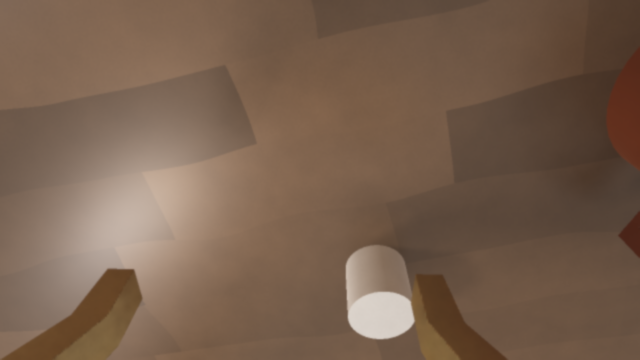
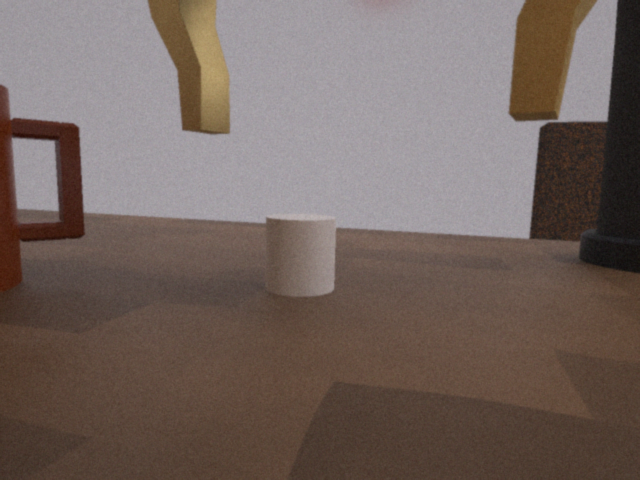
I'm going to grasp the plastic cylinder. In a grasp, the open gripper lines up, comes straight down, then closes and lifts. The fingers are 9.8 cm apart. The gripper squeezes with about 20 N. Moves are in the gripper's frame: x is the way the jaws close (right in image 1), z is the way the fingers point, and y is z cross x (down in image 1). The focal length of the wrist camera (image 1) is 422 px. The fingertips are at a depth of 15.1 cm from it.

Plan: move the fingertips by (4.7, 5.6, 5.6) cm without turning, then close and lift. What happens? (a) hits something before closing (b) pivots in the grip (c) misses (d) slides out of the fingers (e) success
e

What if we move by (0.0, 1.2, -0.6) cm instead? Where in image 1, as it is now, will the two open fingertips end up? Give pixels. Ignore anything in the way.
(139, 321) and (411, 327)

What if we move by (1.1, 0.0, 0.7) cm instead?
(175, 271) and (439, 276)
